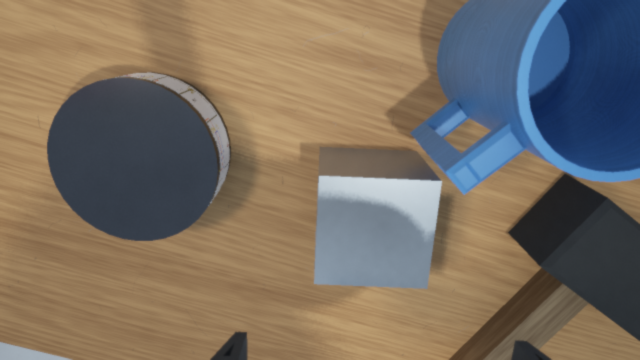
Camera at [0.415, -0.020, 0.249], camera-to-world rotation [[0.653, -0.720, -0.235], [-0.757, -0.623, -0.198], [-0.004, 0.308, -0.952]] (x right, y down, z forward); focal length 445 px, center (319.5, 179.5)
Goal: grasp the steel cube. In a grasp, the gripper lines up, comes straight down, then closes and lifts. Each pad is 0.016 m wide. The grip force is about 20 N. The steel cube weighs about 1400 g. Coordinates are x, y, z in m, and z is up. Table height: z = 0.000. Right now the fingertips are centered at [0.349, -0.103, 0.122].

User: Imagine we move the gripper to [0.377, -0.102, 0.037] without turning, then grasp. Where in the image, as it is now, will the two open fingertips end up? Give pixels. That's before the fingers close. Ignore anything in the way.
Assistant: [305, 203] and [483, 209]

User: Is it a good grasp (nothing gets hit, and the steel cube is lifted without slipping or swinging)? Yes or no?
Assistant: Yes
